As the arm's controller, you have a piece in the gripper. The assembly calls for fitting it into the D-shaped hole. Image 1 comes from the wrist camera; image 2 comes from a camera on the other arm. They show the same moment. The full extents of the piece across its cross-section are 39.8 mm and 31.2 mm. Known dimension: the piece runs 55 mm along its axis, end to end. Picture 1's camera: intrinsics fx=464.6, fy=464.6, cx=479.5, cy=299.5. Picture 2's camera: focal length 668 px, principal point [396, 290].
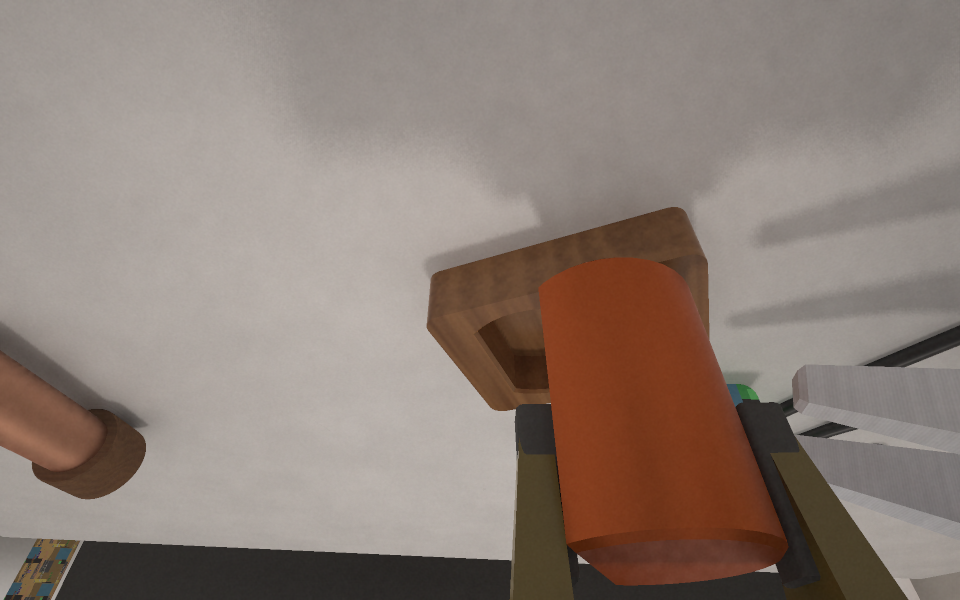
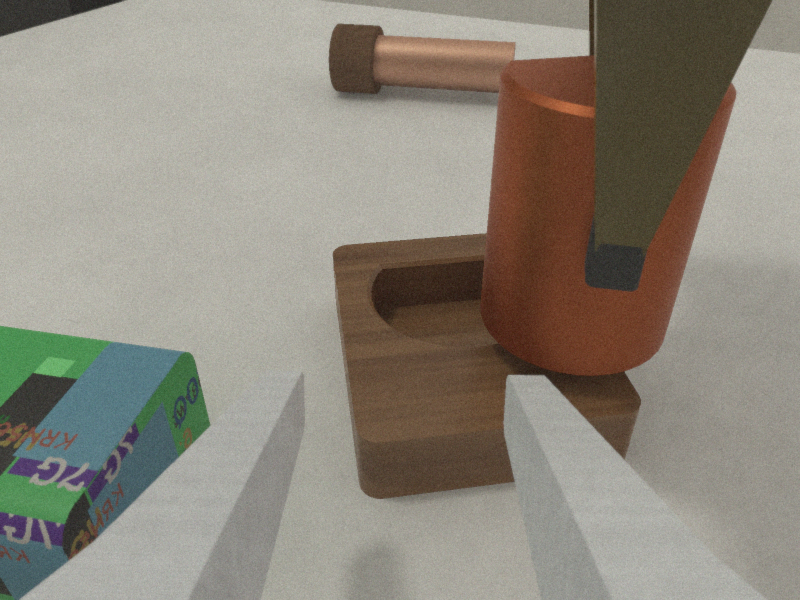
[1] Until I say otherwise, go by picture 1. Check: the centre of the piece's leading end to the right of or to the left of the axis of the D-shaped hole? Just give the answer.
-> Right
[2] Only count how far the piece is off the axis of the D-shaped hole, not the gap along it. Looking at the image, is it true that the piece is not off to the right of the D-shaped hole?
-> No
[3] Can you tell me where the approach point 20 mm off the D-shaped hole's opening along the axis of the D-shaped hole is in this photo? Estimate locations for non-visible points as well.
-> [546, 419]
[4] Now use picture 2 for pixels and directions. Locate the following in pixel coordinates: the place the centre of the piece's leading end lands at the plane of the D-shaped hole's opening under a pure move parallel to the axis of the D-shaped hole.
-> [566, 334]
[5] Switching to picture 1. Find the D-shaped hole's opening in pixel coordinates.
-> [539, 356]
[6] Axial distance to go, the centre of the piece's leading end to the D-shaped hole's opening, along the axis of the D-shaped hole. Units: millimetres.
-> 4.6 mm
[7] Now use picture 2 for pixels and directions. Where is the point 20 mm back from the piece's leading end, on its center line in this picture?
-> [584, 241]
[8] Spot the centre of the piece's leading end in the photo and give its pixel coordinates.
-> [569, 318]
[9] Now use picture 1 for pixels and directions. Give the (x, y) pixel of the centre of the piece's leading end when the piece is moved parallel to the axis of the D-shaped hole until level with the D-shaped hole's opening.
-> [600, 297]
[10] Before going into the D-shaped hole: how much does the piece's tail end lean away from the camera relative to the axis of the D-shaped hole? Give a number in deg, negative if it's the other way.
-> 0
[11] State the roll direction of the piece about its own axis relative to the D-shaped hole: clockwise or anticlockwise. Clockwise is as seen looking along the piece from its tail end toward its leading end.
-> Anticlockwise
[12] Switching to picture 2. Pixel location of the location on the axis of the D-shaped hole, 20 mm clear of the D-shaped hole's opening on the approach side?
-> [461, 217]
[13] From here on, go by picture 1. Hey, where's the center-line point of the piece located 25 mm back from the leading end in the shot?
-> [623, 405]
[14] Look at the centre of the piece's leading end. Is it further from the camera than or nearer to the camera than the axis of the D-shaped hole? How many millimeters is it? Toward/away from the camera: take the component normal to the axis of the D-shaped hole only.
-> Nearer, 23.4 mm
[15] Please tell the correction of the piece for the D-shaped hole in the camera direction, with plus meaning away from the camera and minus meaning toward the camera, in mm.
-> +23.4 mm
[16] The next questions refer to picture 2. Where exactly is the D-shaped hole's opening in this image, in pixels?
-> [457, 288]
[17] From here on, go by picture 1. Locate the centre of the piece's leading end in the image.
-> [603, 312]
